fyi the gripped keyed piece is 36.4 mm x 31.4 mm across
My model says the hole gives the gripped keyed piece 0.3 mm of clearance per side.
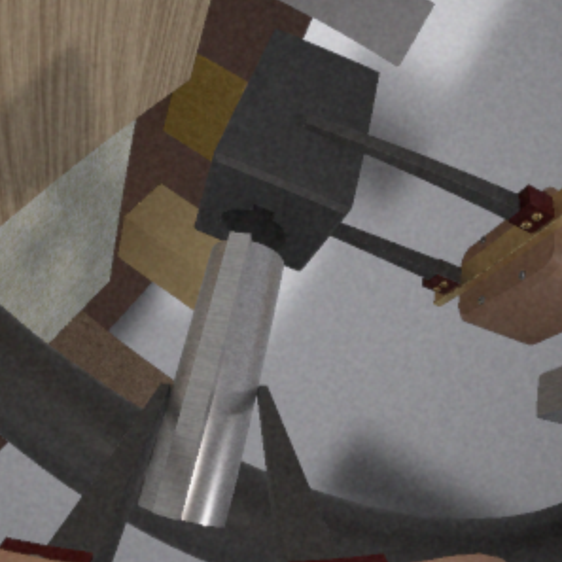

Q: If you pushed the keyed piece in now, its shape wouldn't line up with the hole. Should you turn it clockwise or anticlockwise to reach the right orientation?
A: Turn it clockwise.
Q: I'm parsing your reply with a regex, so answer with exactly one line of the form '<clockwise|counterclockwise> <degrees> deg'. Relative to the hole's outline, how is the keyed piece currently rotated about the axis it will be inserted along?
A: counterclockwise 21 deg
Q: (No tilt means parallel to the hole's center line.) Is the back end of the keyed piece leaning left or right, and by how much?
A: Right, 6°
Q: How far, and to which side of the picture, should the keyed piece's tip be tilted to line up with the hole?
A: 6° to the right
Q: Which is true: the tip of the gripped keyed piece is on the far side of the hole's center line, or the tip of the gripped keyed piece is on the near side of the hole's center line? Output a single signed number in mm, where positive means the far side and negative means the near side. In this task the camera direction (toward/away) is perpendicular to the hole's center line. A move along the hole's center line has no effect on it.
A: -8
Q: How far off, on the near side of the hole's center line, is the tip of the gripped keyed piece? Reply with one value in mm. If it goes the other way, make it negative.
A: 8
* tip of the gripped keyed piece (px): (247, 259)
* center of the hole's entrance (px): (252, 232)
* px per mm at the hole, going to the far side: 1.1
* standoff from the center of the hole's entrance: 18 mm
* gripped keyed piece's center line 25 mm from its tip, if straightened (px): (227, 311)
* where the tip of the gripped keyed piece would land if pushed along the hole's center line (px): (260, 225)
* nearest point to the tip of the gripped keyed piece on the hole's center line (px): (239, 265)
